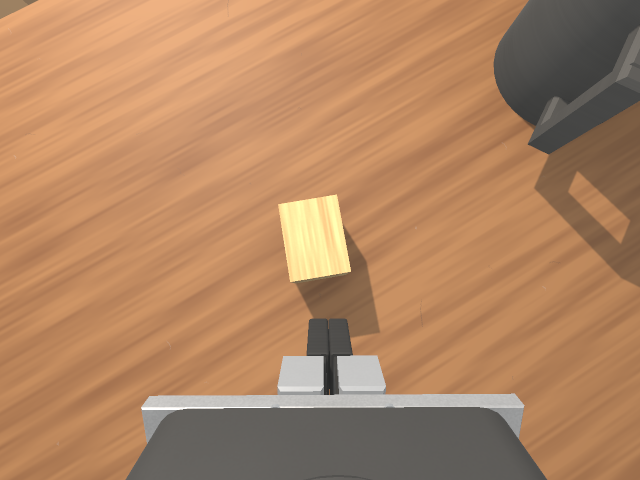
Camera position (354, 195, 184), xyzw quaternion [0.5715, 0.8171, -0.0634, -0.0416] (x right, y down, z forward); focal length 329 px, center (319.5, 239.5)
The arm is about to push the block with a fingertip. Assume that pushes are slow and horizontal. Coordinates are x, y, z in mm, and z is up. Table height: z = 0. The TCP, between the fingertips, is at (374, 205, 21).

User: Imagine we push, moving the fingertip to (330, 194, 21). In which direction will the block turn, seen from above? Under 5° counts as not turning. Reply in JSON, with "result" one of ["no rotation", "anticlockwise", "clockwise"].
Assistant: {"result": "anticlockwise"}

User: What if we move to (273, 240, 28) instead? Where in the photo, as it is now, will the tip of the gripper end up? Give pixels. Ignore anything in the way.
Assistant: (464, 167)
